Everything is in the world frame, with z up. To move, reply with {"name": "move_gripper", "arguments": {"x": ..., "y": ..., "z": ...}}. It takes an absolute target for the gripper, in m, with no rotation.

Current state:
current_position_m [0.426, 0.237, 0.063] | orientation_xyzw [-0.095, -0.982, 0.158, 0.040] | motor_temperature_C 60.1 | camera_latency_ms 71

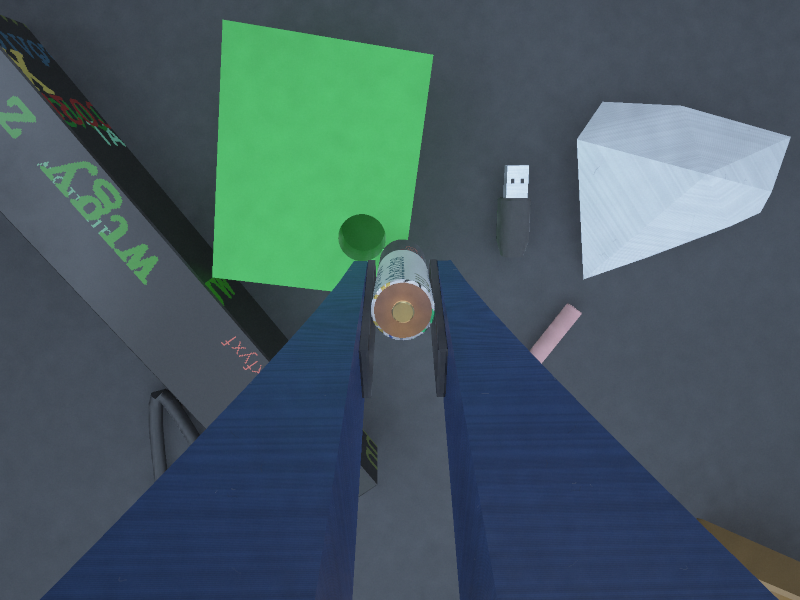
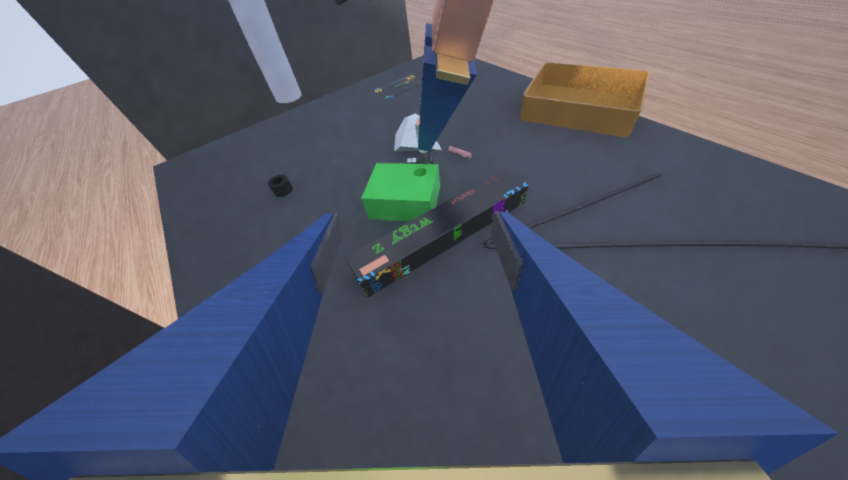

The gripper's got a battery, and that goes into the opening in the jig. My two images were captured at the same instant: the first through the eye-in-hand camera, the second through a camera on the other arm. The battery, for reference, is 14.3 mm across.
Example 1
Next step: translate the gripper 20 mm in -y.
{"name": "move_gripper", "arguments": {"x": 0.426, "y": 0.217, "z": 0.063}}
